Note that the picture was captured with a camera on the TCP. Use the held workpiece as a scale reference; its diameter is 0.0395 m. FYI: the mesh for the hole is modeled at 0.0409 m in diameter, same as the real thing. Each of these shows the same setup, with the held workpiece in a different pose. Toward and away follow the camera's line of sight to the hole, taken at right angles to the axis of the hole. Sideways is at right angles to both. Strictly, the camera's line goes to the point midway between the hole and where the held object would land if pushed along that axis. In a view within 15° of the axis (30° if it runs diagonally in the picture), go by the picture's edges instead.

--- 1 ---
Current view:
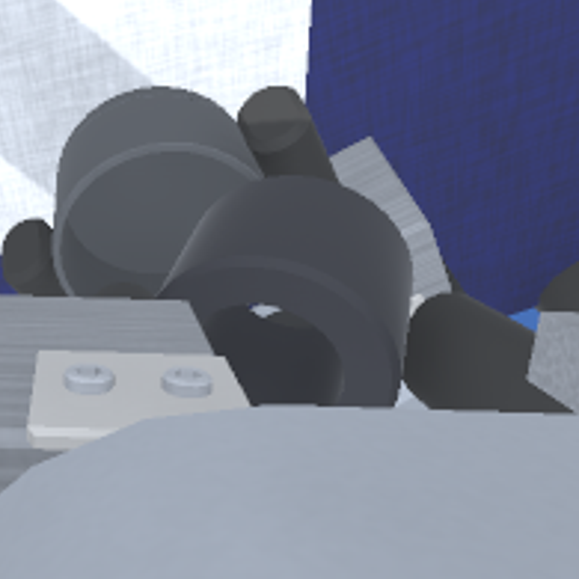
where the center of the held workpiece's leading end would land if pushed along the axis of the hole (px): (285, 252)

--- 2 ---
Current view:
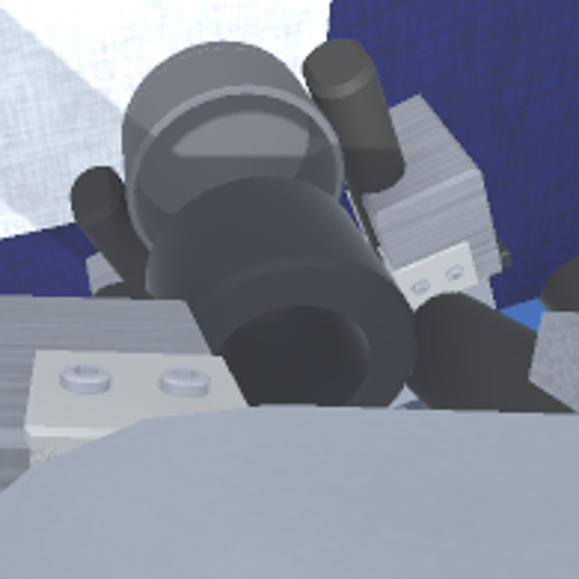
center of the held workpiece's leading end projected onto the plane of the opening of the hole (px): (232, 218)

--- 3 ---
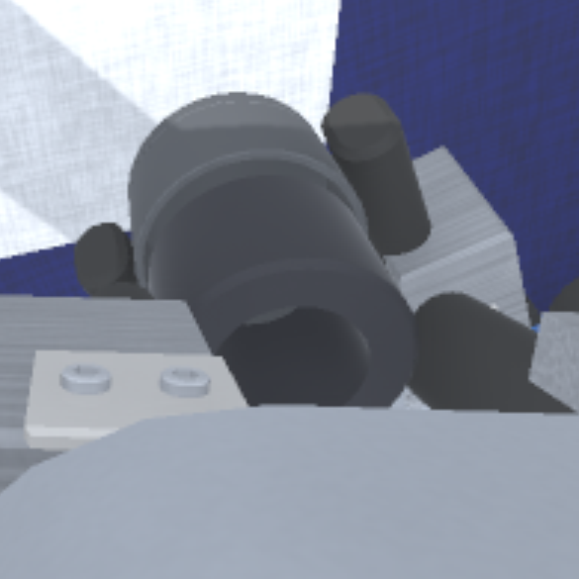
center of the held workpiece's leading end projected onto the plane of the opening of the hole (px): (249, 257)

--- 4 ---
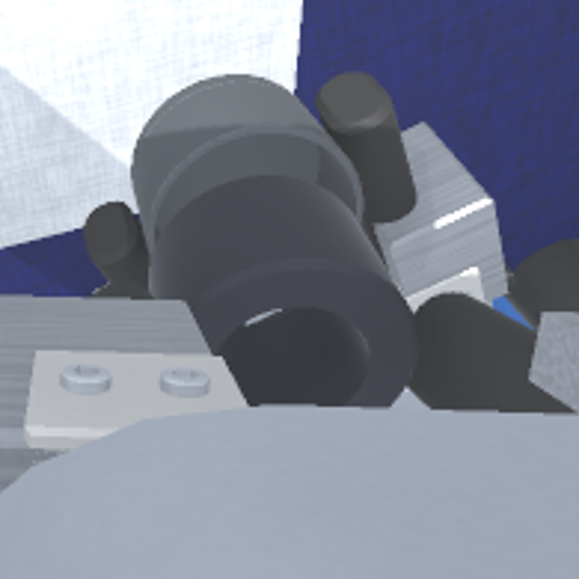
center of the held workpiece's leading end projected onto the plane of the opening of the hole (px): (235, 228)

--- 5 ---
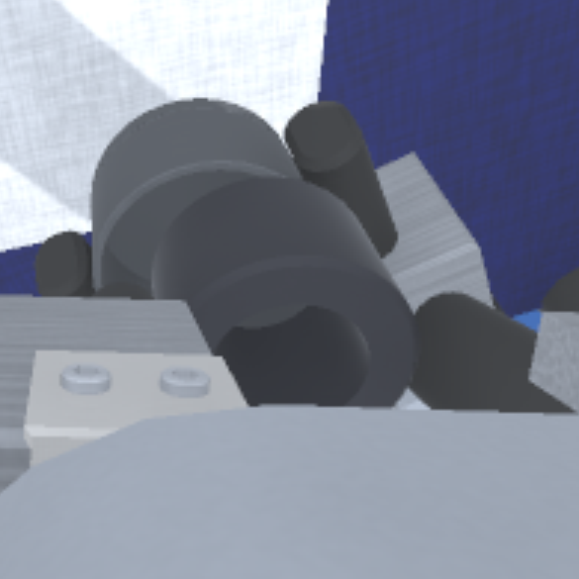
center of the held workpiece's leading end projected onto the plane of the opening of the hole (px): (257, 271)
